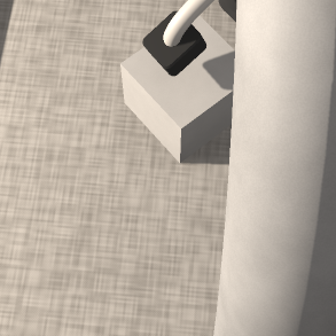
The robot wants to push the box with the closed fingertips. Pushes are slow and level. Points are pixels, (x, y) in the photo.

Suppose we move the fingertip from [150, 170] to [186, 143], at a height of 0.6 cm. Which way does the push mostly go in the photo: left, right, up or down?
right

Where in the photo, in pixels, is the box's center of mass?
[187, 88]

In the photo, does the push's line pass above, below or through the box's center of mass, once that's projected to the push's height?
Below it

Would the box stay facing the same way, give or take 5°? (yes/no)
no
